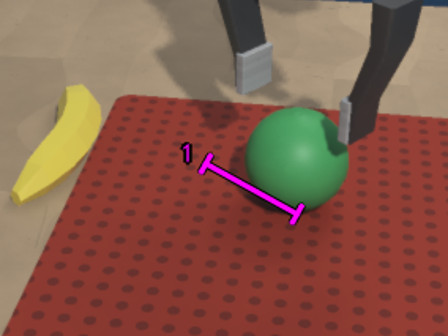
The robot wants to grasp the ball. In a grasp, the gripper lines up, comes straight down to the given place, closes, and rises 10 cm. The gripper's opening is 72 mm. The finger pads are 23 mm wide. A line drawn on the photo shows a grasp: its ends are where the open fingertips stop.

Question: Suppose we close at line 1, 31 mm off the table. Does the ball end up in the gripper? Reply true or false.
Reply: false
